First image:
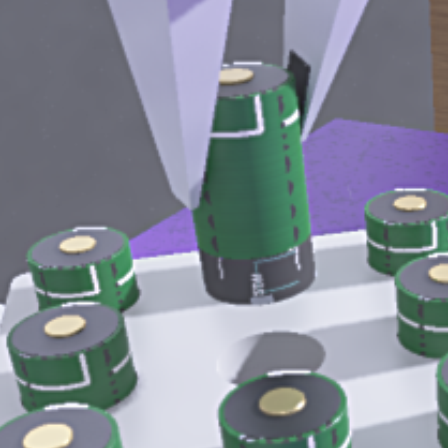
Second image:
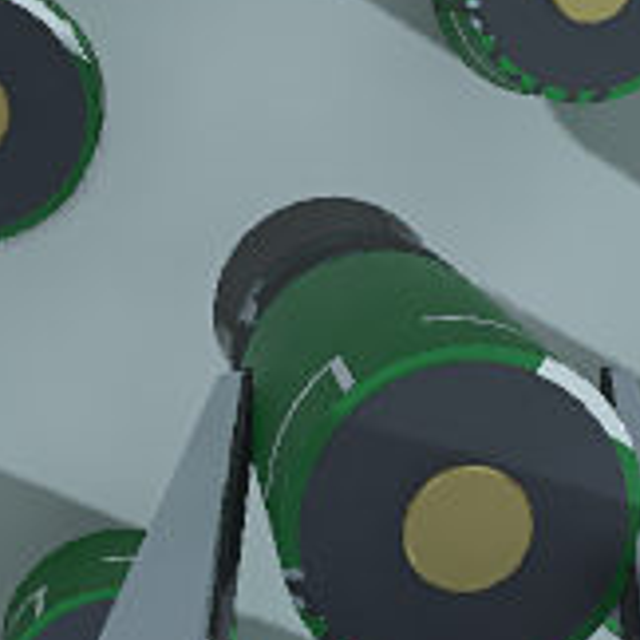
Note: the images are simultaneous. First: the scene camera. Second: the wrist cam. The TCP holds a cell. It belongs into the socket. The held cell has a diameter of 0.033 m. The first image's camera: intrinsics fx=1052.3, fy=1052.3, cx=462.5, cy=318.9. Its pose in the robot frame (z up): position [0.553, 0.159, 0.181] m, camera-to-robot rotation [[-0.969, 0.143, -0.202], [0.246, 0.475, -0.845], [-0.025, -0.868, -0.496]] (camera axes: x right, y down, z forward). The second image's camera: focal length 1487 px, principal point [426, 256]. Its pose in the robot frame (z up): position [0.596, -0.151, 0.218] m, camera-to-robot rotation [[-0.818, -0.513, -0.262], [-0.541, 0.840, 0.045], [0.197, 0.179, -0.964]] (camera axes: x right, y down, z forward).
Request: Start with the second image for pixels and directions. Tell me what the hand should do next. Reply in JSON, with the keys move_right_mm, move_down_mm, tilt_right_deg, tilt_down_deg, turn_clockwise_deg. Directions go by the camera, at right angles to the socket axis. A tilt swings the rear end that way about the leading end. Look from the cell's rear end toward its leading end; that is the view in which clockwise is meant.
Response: {"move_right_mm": -0.1, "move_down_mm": 0.0, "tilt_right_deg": 0, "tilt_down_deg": 0, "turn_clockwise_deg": 0}
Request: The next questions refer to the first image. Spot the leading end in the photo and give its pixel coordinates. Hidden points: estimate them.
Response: [260, 280]
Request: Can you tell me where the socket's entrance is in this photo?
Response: [271, 358]
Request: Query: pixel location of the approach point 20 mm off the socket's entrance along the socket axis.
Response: [263, 302]
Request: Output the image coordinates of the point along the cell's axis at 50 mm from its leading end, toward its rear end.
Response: [238, 118]
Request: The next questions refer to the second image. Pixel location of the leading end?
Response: [360, 358]
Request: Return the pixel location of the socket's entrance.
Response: [330, 311]
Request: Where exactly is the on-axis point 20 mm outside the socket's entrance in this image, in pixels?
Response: [350, 344]
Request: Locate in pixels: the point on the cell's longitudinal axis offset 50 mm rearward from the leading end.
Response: [441, 485]
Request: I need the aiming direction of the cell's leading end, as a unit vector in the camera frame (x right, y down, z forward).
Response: [-0.20, -0.18, 0.96]
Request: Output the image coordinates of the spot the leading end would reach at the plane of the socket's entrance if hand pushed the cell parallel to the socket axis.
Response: [331, 311]
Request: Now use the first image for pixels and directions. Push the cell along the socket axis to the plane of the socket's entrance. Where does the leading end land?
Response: [271, 358]
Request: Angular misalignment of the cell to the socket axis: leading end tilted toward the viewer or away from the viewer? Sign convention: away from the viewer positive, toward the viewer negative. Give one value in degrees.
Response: -0.1
